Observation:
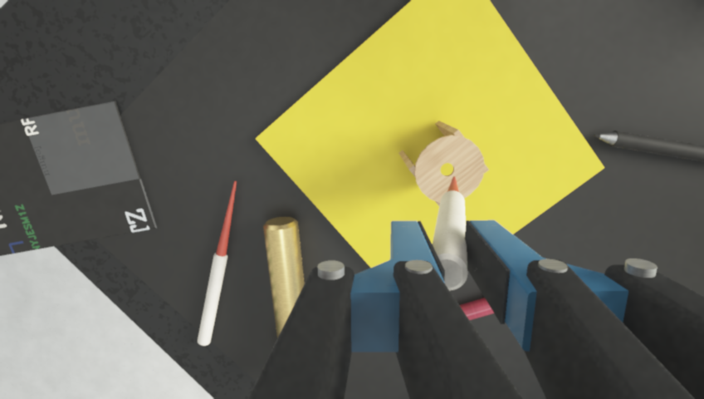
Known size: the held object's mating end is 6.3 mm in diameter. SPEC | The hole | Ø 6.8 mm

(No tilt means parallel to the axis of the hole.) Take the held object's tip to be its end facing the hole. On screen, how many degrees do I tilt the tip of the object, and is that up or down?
2°, up

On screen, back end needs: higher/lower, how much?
Lower, 2°

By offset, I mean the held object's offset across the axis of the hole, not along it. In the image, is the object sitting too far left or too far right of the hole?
Right

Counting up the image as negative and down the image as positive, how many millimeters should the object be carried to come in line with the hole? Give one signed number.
-2.4 mm

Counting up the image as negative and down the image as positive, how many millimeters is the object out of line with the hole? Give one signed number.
+2.4 mm

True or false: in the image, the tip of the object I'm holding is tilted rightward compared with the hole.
True

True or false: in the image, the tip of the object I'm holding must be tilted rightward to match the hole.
False

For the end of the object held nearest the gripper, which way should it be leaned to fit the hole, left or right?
right
